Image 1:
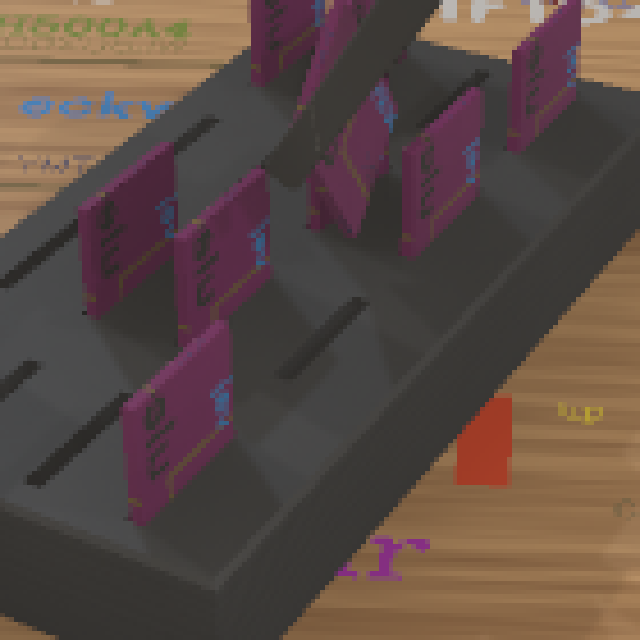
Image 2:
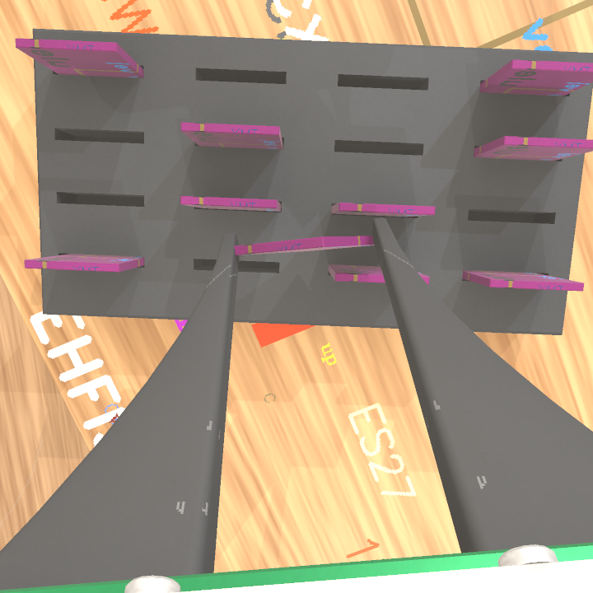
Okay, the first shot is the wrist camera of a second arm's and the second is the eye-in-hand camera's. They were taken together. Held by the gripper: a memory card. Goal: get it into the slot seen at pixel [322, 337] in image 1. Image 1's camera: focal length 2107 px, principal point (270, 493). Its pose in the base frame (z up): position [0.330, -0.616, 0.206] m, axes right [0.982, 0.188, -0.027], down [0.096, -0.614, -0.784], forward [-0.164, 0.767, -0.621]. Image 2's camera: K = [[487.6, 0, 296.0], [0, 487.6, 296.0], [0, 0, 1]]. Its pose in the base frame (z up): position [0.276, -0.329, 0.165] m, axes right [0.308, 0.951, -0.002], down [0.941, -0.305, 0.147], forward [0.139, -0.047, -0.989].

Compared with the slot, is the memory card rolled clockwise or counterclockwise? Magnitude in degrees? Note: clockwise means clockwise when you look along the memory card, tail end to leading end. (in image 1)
counterclockwise, 8 degrees

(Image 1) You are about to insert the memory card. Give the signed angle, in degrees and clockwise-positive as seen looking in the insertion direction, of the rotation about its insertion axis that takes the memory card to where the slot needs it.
+8°

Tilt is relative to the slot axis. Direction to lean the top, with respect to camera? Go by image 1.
Away from the camera.

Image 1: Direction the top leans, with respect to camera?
Toward the camera.

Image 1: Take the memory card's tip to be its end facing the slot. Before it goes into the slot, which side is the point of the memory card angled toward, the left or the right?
It's angled toward the right.

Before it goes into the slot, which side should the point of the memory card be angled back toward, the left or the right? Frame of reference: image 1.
It should be angled back toward the left.

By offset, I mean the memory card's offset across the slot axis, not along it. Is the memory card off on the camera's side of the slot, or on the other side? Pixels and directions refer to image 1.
the other side
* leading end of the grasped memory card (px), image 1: (371, 172)
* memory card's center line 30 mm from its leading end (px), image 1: (319, 74)
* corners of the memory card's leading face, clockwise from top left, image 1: (386, 107), (397, 108), (356, 238), (344, 236)
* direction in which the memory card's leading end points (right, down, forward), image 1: [0.30, 0.35, 0.89]
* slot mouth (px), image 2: (236, 266)
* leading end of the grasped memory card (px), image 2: (345, 243)
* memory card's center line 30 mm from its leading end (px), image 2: (280, 246)
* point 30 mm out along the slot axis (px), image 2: (220, 277)
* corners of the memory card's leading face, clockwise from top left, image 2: (307, 243), (387, 235), (387, 244), (308, 251)
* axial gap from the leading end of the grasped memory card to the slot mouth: 11.8 mm
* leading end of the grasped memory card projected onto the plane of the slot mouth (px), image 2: (341, 242)
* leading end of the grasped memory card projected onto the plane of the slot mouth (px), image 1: (371, 234)

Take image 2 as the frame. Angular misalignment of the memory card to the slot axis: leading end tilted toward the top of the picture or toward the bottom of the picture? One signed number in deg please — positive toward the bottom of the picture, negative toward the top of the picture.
1

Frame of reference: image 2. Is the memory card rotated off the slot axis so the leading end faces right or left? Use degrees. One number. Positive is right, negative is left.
34

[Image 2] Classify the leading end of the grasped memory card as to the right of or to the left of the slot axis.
right

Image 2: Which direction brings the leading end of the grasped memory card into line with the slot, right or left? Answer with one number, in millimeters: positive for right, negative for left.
-30.7
